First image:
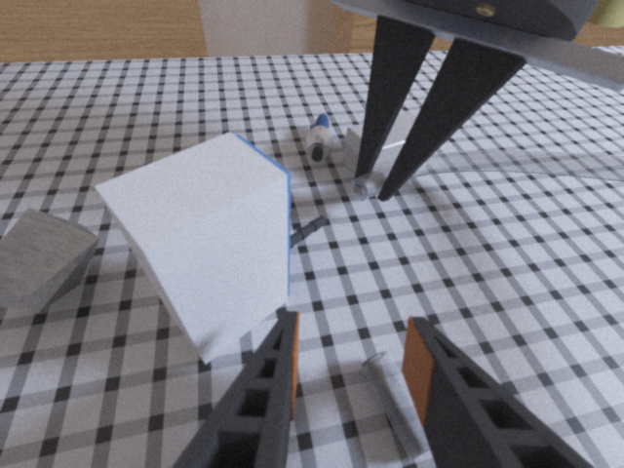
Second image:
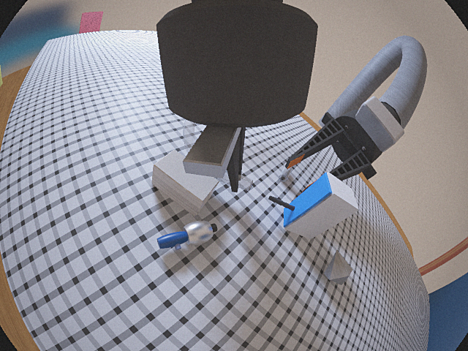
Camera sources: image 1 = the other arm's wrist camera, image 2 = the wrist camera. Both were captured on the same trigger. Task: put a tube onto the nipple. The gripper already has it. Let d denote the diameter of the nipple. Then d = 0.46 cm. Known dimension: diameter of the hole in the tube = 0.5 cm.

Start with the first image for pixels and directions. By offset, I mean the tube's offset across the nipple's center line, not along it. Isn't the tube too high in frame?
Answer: Yes
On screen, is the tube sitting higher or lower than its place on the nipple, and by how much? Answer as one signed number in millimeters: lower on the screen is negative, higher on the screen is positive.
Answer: +2.3 mm
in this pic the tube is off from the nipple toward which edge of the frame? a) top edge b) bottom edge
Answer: a
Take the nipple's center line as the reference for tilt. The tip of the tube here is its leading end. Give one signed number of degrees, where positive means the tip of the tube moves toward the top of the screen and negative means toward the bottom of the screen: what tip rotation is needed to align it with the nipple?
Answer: -6
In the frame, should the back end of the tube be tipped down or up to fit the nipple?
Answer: up
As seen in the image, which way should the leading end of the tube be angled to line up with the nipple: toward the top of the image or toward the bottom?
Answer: bottom
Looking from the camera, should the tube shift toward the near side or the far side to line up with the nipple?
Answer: Far side
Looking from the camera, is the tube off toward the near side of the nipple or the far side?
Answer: Near side
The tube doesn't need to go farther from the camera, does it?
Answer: Yes, it does.
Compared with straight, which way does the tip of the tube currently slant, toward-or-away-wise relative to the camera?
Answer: Toward the camera
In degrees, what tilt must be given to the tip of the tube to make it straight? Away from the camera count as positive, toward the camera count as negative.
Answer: +7°
